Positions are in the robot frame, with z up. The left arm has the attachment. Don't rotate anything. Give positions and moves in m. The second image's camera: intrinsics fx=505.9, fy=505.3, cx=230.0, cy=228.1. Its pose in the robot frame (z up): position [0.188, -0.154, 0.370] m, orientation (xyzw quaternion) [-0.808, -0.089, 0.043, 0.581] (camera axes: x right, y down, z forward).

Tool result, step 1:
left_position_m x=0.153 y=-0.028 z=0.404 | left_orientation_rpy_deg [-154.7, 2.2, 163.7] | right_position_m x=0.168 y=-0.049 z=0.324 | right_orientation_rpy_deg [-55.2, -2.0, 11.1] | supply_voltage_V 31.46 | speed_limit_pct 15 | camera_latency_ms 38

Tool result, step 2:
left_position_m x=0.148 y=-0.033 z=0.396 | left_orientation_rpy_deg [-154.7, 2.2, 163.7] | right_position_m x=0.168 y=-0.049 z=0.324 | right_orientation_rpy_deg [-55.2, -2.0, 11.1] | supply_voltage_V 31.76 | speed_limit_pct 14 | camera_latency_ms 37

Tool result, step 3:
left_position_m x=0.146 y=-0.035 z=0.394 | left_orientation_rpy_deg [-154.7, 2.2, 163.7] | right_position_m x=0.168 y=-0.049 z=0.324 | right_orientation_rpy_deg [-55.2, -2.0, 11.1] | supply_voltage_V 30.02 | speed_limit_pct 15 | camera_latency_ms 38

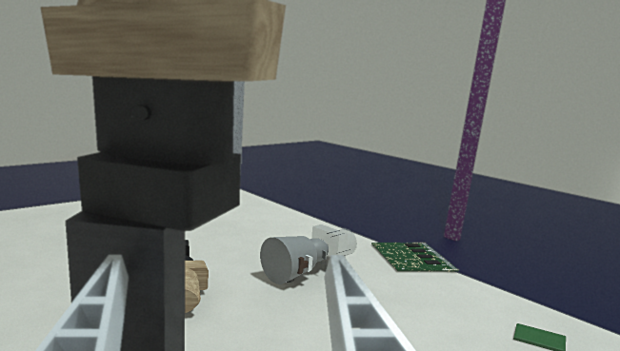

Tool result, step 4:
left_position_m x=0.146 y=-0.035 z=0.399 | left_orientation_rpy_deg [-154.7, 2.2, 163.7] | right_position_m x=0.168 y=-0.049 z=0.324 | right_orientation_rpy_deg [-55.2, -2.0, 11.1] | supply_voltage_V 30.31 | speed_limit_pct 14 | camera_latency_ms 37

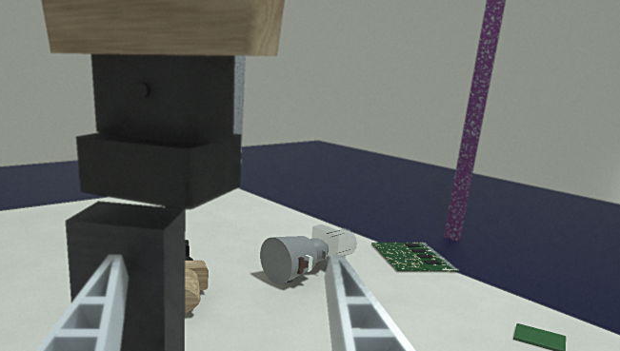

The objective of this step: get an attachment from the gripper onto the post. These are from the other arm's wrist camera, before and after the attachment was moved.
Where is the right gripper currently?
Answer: x=0.168 y=-0.049 z=0.324
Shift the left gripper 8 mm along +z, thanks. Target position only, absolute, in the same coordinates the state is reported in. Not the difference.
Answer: x=0.146 y=-0.035 z=0.407
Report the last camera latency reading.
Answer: 37 ms
